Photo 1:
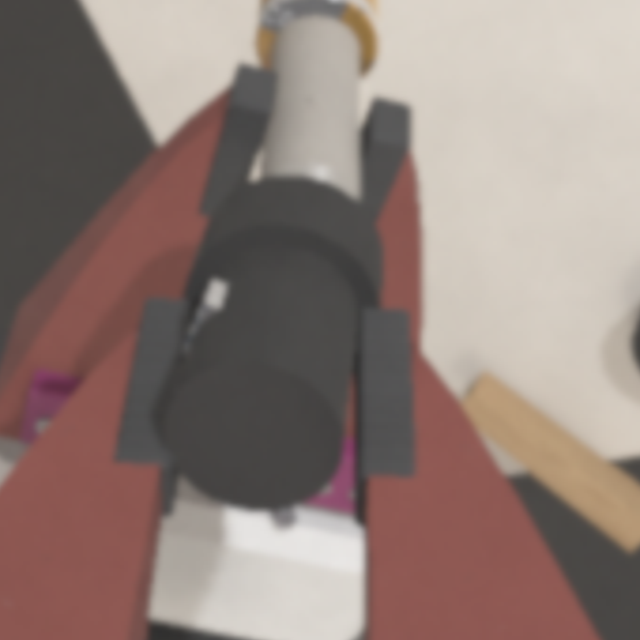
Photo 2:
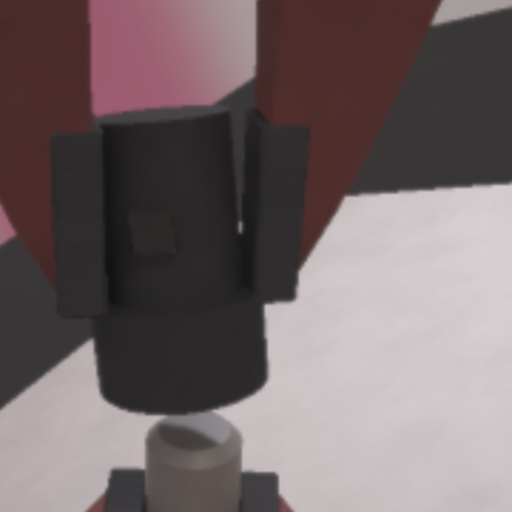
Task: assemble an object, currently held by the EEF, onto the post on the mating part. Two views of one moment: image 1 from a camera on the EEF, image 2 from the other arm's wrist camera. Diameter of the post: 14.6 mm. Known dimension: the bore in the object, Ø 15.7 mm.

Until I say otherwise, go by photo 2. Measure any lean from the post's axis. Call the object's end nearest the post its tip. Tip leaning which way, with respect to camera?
Toward the camera.
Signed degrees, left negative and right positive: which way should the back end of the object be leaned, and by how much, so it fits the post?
+6°
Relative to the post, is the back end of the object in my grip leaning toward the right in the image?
No
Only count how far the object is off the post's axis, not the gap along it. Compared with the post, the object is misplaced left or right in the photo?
Left
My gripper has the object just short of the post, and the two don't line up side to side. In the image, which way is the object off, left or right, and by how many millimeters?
Left, 1.6 mm
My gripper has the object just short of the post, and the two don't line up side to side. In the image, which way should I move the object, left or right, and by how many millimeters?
Right, 1.6 mm
